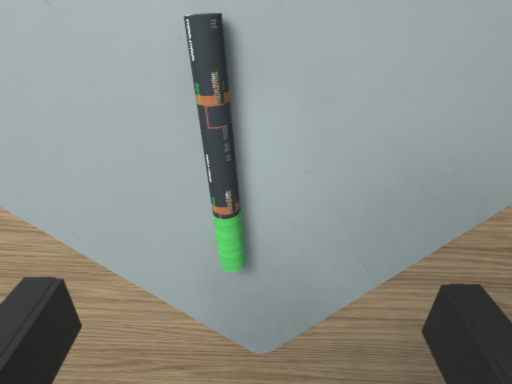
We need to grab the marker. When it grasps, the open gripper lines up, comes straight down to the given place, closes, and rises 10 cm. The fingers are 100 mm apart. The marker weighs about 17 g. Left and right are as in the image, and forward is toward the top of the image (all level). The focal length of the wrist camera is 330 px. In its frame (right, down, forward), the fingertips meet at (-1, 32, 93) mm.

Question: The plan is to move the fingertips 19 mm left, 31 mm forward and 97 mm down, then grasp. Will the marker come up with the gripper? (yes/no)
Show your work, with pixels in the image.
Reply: Open fingertips: (112, 96) and (319, 100)
Their height above the table: 5 mm
Way in: clear.
The fingers overlap it by 11 mm from their tips.
Width at the pads: 16 mm
Once gripped, the pads press on it head-on.
Weight: about 17 g
Center of mass: (221, 165), 34 mm horizontally from the middle of where it's gripped
The pads can hold that.
Answer: yes
